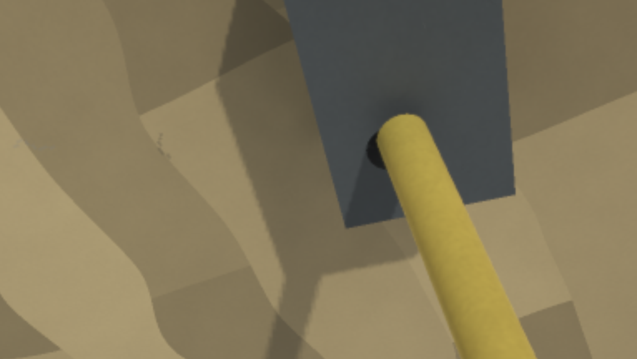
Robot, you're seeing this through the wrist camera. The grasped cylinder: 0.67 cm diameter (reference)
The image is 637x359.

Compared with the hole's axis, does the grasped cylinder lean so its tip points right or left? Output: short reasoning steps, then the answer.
Tip at [402, 136]
30 mm back along its center line: [471, 296]
If it were straight, that would be at [433, 305]
The difference has a component of 38.8 px right
At about 9.66 px/mm, that's 38.8 / 9.66 = 4.0 mm
Its tail end leans asin(4.0 / 30) = 8° that way, so its tip points left
Answer: Left

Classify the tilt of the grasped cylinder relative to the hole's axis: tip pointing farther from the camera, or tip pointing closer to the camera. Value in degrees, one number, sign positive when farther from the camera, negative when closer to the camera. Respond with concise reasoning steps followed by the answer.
Tip at [402, 136]
30 mm back along its center line: [471, 296]
If it were straight, that would be at [433, 305]
The difference has a component of 1.2 px closer to the camera
At about 6.27 px/mm, that's 1.2 / 6.27 = 0.2 mm
Its tail end leans asin(0.2 / 30) = 0° that way
Answer: 0

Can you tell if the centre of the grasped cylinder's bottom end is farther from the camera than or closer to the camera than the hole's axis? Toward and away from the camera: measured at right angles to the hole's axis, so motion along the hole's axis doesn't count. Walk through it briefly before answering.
Tip at [402, 136], hole at [393, 148]
Gap along the axis ≈ 2.3 mm
Pushed straight in, it lands at [400, 125]
Its miss has a component of 20.6 px closer to the camera
Scale that way ≈ 6.05 px/mm
Offset = 20.6 / 6.05 = 3.4 mm
Answer: Closer

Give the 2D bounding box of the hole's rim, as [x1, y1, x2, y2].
[366, 125, 421, 170]
